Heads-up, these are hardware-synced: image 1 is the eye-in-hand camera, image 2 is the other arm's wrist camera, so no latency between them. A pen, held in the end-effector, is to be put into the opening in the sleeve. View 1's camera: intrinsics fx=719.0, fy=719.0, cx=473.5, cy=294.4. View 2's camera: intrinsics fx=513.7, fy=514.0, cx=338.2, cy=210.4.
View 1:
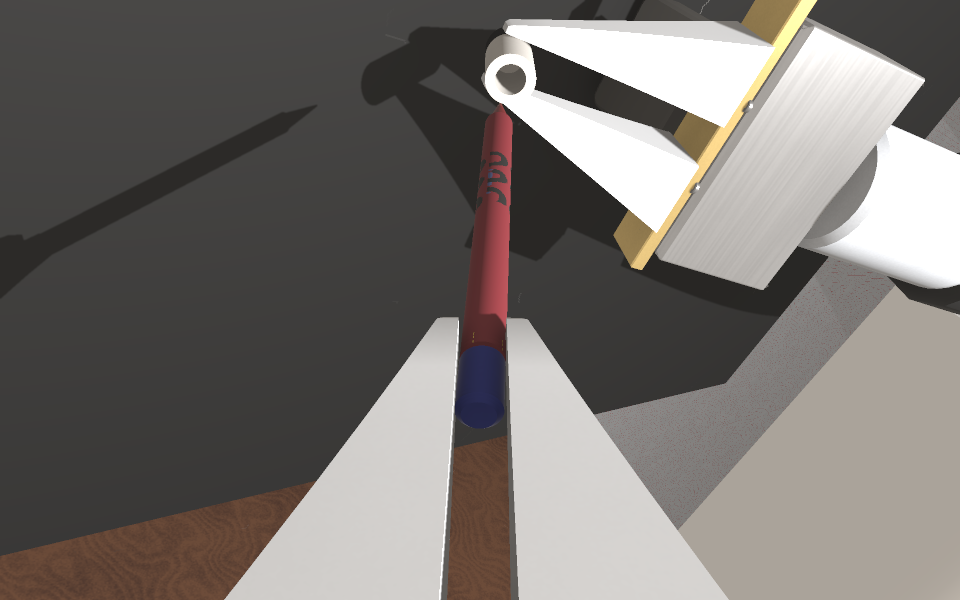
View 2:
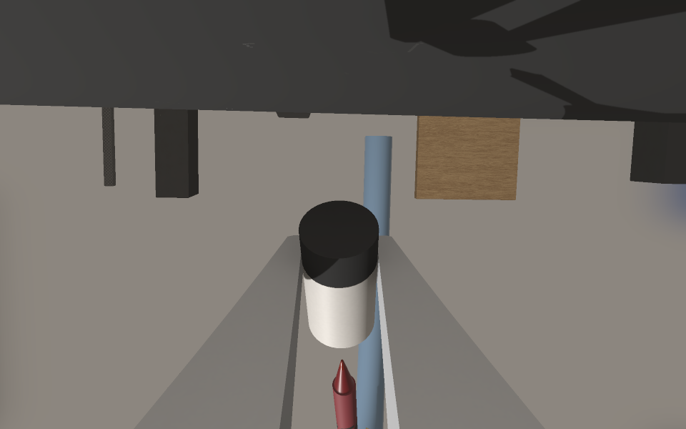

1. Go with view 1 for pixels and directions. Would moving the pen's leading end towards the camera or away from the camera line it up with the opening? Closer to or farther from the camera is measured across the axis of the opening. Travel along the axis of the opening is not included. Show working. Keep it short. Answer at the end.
View 1: leading end at [500, 104], opening at [510, 79]
View 2: leading end at [342, 360], opening at [341, 318]
Let g be the gap along the axis, d the offset away from view 1's camera, and s the offset to the right in view 1
s ≈ -3.4 mm
In view 1 it looks 6.3 mm out along the axis: 0.31 g + 0.95 d + 0.02 s = 6.3
In view 2 it looks 11.5 mm out along the axis: 0.56 g + 0.4 d + 0.73 s = 11.5
Solving: g = 26.3 mm, d = -1.9 mm
Answer: away
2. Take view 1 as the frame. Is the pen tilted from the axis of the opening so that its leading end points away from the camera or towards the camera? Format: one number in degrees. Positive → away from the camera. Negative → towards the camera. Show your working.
If it were straight, the pen would be seen about 20° from end-on
It's seen about 20° from end-on
Its rear end leans 20 - 20 = 0°
Answer: 0
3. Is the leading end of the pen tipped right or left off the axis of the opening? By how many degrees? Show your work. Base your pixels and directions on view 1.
Leading end at [500, 104]
50 mm back along its center line: [494, 185]
If it were straight, that would be at [503, 183]
The difference has a component of 8.6 px left
At about 4.51 px/mm, that's 8.6 / 4.51 = 1.9 mm
Its rear end leans asin(1.9 / 50) = 2° that way, so its leading end points right
Answer: right, 2 degrees
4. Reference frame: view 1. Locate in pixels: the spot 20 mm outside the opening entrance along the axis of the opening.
[512, 102]
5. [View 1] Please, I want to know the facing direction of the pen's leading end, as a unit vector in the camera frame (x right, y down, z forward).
[0.05, -0.58, 0.82]
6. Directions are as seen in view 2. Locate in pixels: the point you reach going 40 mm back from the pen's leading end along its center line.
[346, 417]
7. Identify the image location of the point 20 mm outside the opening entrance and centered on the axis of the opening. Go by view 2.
[342, 361]
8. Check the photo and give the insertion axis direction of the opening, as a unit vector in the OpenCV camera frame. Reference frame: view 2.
[-0.02, -0.72, -0.70]
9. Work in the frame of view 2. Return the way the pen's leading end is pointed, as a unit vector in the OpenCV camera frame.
[-0.04, -0.69, -0.72]
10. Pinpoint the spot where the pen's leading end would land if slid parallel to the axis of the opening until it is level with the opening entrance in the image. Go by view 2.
[340, 305]
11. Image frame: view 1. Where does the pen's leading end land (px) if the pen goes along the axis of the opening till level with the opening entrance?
[499, 74]
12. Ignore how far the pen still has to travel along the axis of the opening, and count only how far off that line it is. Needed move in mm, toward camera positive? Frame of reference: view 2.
4.0 mm
